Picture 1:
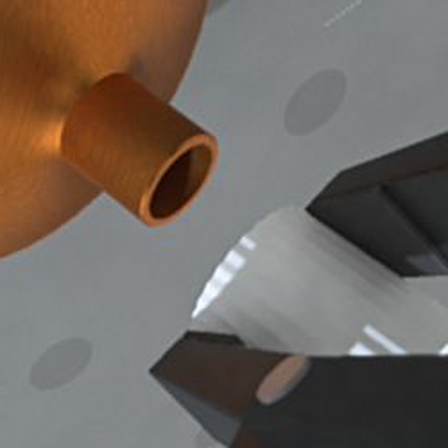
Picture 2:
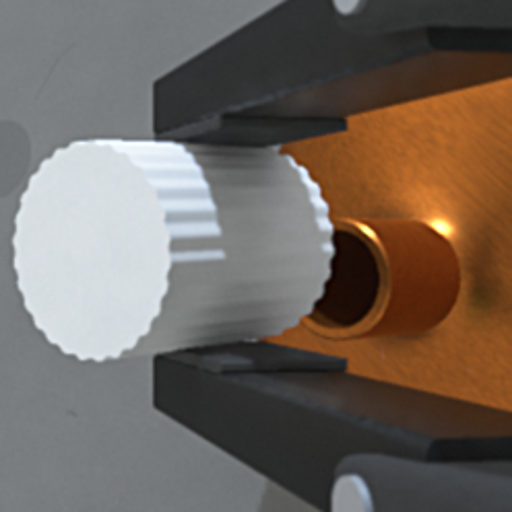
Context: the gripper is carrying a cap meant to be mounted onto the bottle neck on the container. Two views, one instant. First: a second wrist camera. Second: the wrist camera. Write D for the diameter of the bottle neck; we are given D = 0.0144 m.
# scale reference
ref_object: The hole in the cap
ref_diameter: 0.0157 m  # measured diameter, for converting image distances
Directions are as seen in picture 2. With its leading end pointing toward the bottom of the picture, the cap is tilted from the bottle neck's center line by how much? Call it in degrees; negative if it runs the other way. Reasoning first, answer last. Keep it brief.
Leading end at (249, 242)
20 mm back along its center line: (121, 249)
If it were straight, that would be at (121, 241)
The difference has a component of 7.2 px toward the bottom of the picture
At about 10.22 px/mm, that's 7.2 / 10.22 = 0.7 mm
Its tail end leans asin(0.7 / 20) = 2° that way, so its leading end points toward the top of the picture
Final answer: -2
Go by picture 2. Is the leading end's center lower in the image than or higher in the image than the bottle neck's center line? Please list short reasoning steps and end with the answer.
Leading end at (249, 242), bottle neck at (334, 279)
Gap along the axis ≈ 15.3 mm
Pushed straight on, it lands at (331, 242)
Its miss has a component of 36.9 px toward the top of the picture
Scale that way ≈ 8.55 px/mm
Offset = 36.9 / 8.55 = 4.3 mm
Final answer: higher
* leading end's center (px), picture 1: (246, 277)
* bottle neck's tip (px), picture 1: (181, 182)
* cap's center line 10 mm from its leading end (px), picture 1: (311, 324)
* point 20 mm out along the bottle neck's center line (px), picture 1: (299, 273)
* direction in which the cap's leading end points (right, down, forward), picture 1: [-0.71, -0.58, 0.41]
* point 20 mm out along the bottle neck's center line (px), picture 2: (225, 282)
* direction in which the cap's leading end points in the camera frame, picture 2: [0.76, -0.03, 0.64]
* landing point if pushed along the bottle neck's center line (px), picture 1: (158, 207)
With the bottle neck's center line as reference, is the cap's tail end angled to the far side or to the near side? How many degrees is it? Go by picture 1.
0°
